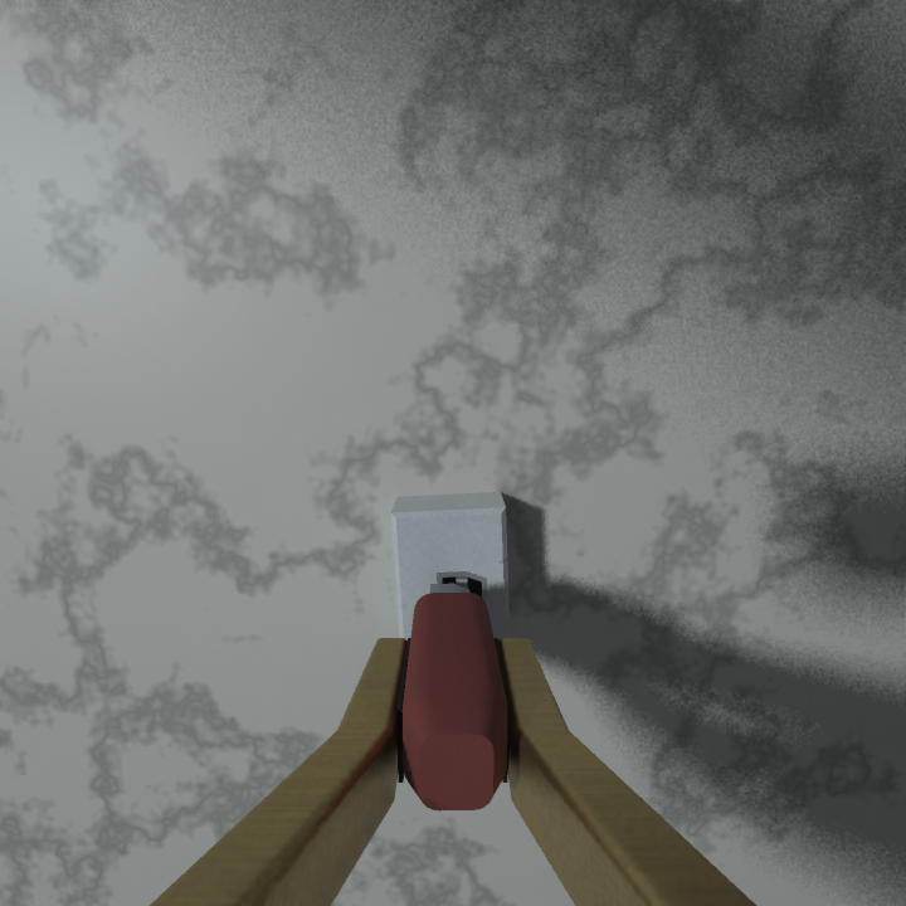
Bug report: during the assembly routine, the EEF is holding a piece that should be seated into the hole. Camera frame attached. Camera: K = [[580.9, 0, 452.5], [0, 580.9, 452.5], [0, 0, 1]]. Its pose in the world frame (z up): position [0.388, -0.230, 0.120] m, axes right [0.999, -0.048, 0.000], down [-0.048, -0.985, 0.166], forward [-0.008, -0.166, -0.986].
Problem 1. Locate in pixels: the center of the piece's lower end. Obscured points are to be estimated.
(449, 603)
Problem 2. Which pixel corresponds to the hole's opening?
(462, 596)
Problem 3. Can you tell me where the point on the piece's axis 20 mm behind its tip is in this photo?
(451, 652)
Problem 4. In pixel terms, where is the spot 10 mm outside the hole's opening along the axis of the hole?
(463, 620)
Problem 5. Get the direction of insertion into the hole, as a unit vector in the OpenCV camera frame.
[0.00, -0.17, 0.99]
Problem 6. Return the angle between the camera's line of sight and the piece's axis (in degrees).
22
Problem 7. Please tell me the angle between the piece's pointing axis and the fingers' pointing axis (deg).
3
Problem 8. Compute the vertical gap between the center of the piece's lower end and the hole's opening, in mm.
2.6
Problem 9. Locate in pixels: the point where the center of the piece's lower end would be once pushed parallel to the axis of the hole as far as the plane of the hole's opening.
(450, 597)
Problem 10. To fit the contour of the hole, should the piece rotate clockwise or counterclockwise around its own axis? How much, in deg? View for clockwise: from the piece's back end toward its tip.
3° counterclockwise
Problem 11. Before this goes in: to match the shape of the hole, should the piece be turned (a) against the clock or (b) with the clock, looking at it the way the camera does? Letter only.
a
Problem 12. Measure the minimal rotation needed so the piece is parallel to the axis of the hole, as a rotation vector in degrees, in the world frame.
[2, -1, 0]
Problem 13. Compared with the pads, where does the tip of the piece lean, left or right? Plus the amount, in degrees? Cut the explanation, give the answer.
1° left
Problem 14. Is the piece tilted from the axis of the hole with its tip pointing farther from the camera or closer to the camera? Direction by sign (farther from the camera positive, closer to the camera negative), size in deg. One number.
2
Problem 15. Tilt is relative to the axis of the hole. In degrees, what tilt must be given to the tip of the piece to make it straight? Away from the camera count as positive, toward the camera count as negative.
-2°
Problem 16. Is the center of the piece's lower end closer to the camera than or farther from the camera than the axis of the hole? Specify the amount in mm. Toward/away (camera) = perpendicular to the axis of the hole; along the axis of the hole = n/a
0.2 mm farther
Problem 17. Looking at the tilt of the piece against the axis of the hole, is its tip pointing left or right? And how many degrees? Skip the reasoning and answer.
1° left
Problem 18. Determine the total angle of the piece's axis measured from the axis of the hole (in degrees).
3
